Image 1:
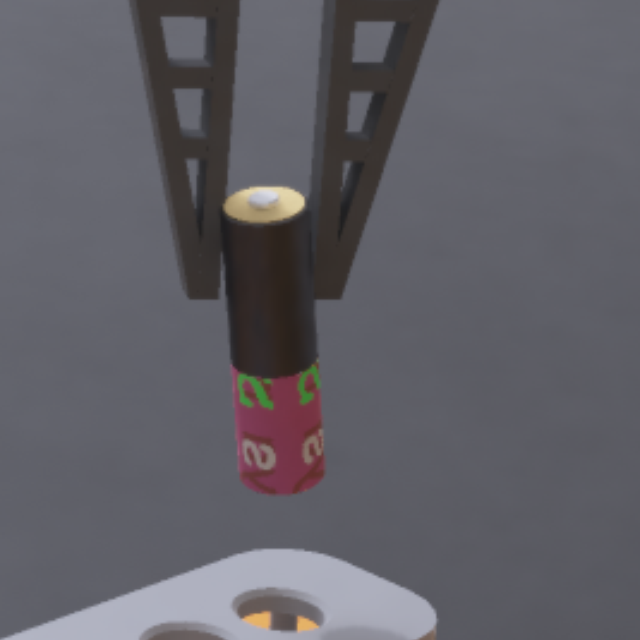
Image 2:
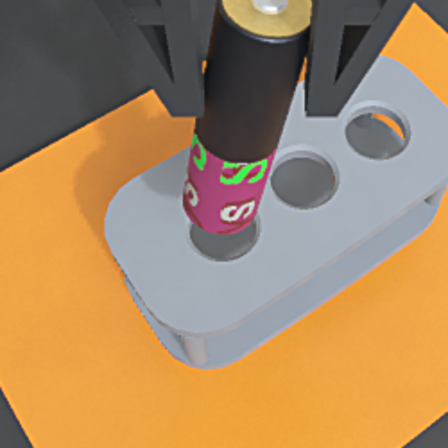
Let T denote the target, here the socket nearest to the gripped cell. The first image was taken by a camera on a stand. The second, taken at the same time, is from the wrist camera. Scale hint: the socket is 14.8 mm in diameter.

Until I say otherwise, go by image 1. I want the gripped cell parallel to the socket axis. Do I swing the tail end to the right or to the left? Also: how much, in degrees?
8 degrees right
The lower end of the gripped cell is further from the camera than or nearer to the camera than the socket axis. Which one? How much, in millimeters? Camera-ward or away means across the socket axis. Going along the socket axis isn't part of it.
5.1 mm further
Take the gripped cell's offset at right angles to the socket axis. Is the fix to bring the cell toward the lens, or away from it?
Toward the lens, 5.1 mm.
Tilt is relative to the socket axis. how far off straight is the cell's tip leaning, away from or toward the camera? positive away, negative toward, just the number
+9°
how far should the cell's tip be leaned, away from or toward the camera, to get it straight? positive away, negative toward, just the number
-9°
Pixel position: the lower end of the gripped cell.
(282, 474)
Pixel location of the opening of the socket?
(281, 609)
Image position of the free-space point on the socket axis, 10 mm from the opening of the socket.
(286, 554)
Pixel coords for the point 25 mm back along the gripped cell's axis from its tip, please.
(273, 342)
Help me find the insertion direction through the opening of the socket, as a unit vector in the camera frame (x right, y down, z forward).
[-0.06, 0.95, 0.32]
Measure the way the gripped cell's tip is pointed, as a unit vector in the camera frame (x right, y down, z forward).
[0.08, 0.89, 0.45]
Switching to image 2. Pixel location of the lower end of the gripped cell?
(219, 203)
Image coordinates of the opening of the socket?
(222, 226)
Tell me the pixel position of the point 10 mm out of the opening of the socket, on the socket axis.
(220, 205)
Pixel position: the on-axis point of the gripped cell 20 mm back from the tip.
(235, 137)
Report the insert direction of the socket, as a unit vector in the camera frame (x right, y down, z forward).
[0.00, 0.59, 0.81]
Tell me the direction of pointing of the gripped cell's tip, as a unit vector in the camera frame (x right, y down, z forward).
[-0.17, 0.68, 0.72]
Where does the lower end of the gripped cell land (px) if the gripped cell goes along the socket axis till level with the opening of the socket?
(224, 249)
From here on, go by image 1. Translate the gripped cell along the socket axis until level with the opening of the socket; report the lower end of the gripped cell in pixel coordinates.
(271, 595)
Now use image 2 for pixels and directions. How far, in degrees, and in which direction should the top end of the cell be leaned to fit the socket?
10° to the left
